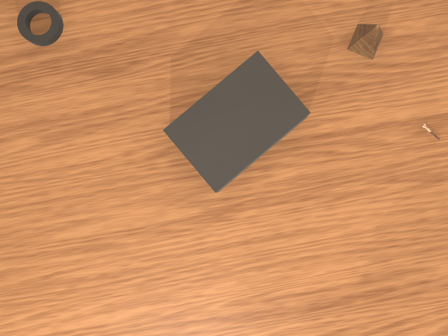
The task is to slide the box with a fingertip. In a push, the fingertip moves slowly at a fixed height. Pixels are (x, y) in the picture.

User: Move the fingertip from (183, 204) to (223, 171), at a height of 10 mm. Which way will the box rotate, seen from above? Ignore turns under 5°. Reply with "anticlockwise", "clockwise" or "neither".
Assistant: anticlockwise
